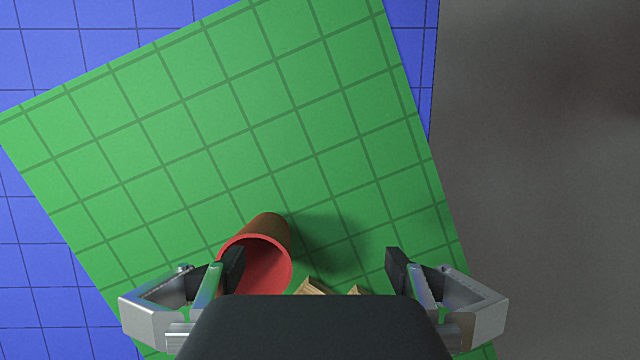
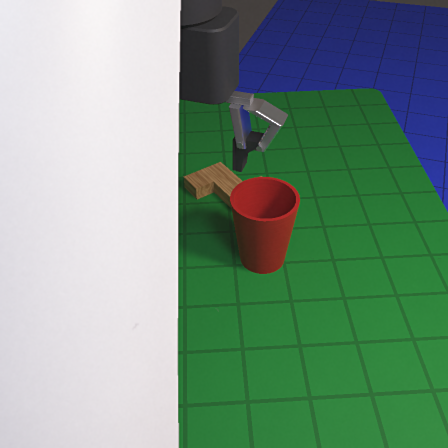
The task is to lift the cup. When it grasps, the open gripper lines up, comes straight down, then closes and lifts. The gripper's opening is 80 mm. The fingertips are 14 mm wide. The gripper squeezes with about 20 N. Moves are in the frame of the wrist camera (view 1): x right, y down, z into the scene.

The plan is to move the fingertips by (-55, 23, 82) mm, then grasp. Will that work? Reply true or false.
true
